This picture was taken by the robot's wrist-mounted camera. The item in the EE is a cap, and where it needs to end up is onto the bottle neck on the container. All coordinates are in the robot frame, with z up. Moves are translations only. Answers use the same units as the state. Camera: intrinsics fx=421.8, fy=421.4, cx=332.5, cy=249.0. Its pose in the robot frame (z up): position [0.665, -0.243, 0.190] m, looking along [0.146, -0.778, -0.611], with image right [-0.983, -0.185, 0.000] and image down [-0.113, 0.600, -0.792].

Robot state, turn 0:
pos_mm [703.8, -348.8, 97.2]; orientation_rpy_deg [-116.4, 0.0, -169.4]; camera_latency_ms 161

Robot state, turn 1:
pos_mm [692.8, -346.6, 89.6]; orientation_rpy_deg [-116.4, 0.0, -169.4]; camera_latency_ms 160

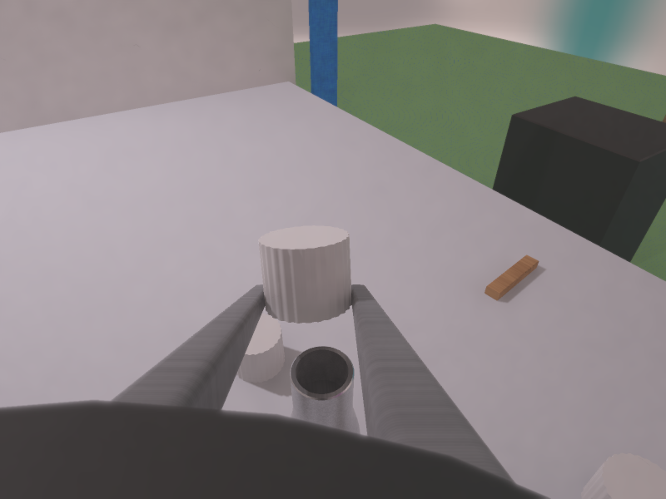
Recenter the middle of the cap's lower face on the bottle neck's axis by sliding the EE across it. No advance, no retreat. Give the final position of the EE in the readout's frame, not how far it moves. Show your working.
Now at [692.8, -346.6, 89.6]
Move by [-6.7, 12.2, 0.0]
x: 692.8 - 6.7 = 686.1
y: -346.6 + 12.2 = -334.4
z: 89.6 + 0.0 = 89.6
=> [686.1, -334.4, 89.6]
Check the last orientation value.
[-116.4, 0.0, -169.4]
